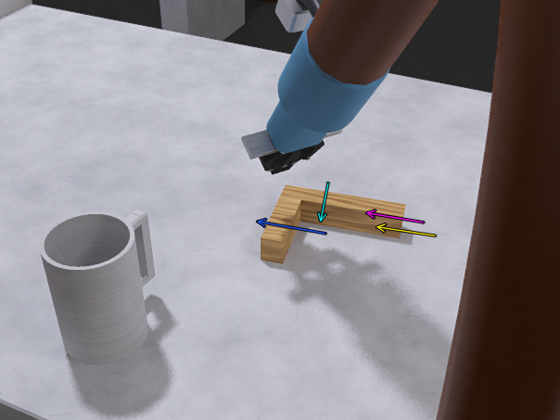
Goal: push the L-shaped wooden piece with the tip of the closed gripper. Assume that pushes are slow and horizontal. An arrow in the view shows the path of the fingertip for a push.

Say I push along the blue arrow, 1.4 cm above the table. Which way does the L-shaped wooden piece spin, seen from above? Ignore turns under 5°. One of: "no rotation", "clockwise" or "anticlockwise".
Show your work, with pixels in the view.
The push goes from (325, 233) to (257, 221).
In the view, it goes mostly left.
The center of mass is at (320, 217).
The push's line passes below the center of mass.
Pushing left, below the center of mass, turns it clockwise.
Answer: clockwise
